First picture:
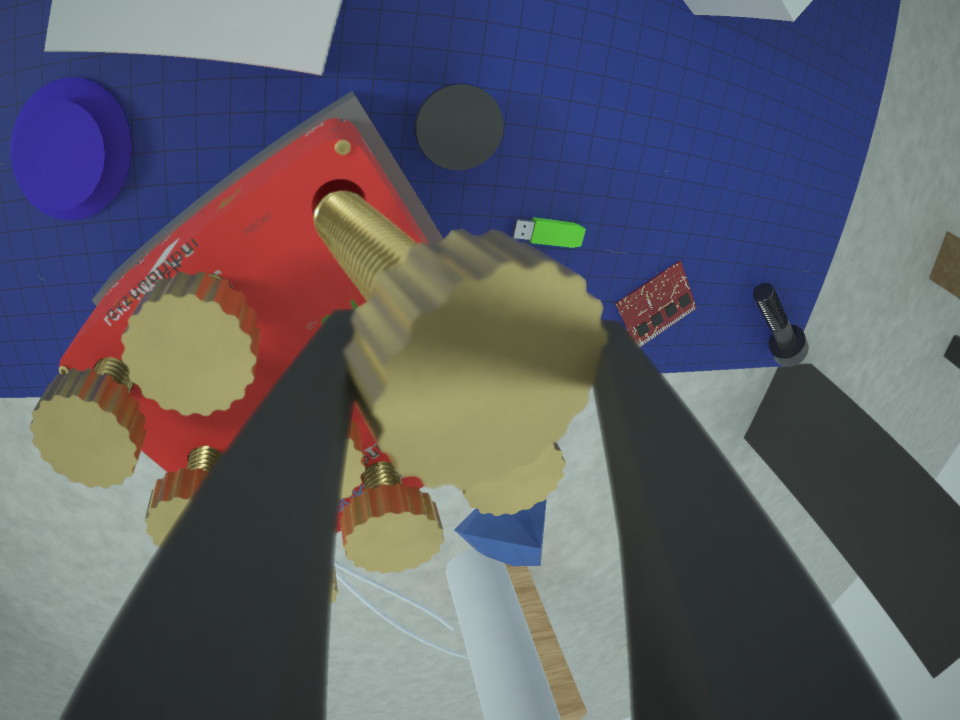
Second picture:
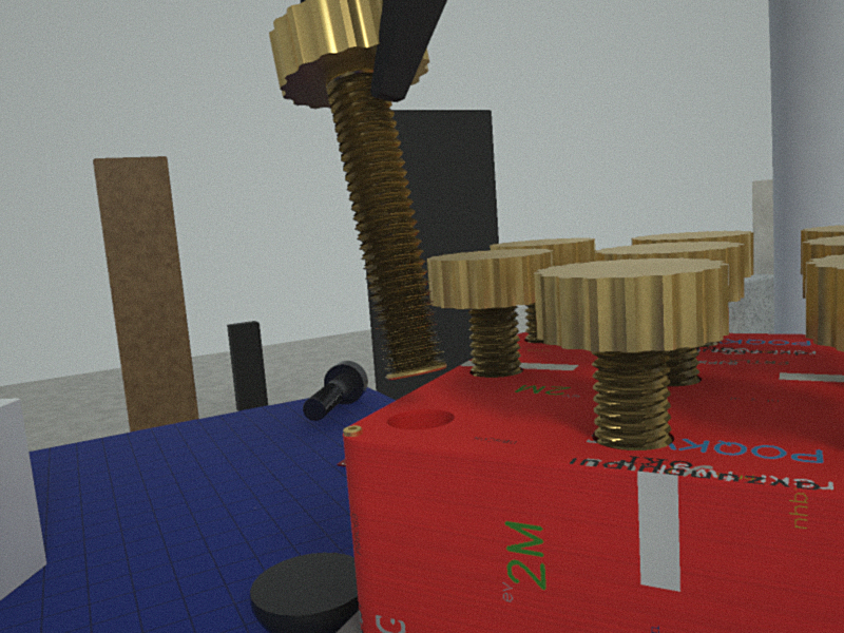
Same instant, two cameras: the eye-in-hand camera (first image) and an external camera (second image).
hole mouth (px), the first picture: (339, 205)
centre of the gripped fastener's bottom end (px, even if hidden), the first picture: (340, 216)
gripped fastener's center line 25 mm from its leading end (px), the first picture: (359, 237)
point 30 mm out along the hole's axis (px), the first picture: (341, 231)
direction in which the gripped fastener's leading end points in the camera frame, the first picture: [-0.47, -0.49, 0.73]
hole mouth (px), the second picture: (420, 419)
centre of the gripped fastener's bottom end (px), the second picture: (416, 373)
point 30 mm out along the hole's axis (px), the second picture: (413, 324)
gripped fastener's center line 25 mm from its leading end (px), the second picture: (400, 295)
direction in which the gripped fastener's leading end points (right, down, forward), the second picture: [0.20, 0.98, -0.05]
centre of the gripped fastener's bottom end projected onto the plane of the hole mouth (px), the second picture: (420, 419)
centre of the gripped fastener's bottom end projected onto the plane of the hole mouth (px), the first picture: (339, 205)
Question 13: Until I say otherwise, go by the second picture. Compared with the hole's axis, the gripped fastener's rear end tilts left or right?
left
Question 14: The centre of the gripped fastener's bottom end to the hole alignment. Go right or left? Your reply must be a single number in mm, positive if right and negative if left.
0.1
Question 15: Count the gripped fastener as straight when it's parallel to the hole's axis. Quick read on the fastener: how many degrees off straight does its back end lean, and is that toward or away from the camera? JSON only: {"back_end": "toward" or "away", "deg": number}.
{"back_end": "away", "deg": 10.9}
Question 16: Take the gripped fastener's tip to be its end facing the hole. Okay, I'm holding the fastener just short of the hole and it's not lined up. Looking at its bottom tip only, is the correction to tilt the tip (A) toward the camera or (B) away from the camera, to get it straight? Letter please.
B
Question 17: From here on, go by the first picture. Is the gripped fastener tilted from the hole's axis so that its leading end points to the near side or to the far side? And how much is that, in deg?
far side, 0.7 degrees
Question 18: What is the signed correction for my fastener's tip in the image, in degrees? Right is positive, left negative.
13.1°
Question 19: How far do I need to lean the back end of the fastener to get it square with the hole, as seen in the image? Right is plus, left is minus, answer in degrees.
-13.1°
